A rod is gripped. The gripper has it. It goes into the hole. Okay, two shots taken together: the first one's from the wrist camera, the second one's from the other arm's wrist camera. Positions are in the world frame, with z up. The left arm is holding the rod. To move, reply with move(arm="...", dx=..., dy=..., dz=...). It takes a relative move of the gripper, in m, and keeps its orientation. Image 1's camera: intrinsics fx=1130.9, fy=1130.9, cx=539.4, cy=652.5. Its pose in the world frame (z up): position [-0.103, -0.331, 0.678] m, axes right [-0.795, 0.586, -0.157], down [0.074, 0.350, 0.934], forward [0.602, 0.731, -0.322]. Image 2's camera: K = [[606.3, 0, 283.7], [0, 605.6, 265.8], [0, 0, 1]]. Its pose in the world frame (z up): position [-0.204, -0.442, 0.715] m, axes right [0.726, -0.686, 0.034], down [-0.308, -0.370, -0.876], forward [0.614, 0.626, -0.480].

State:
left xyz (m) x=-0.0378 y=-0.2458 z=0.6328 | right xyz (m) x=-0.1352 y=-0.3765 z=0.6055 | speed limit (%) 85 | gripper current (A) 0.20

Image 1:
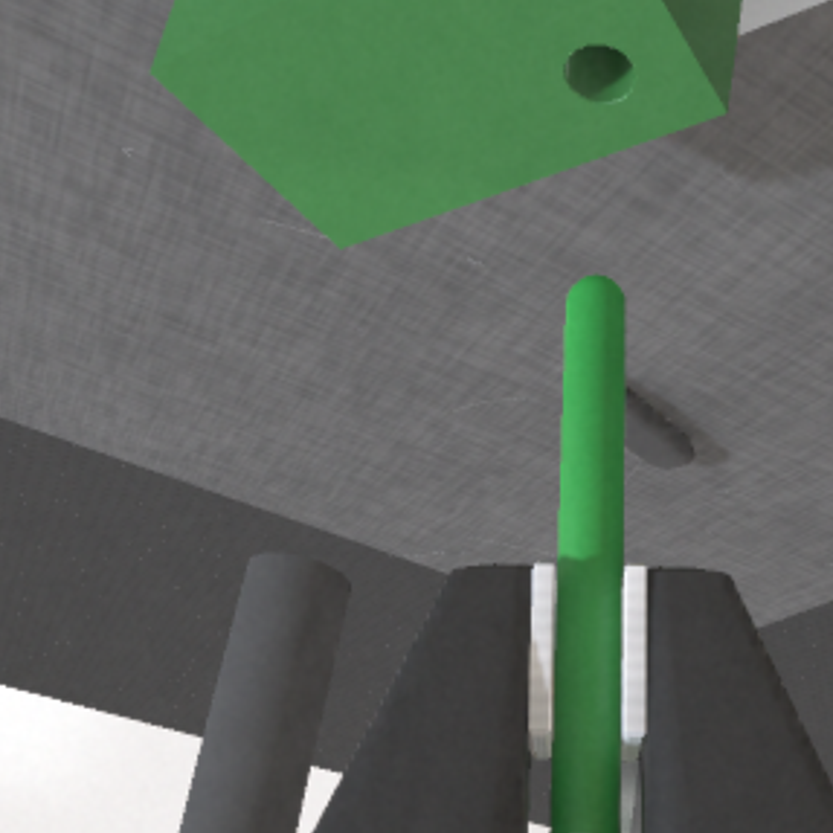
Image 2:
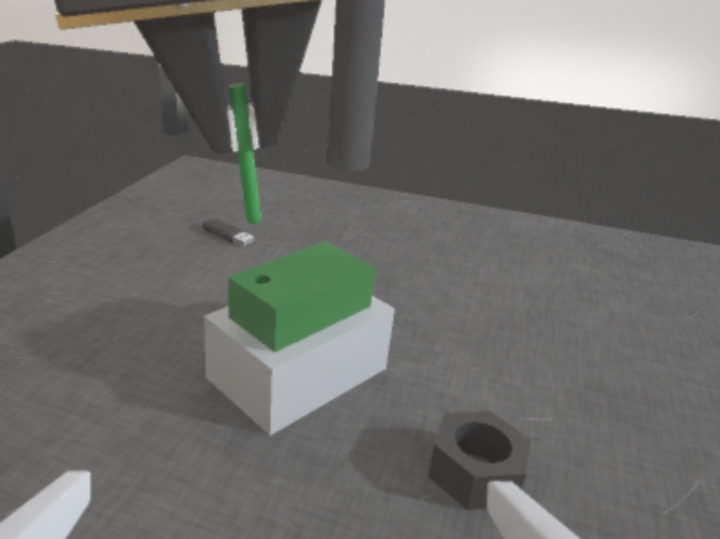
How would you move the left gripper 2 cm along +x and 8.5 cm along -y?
move(arm="left", dx=0.0200, dy=-0.0850, dz=0.0000)
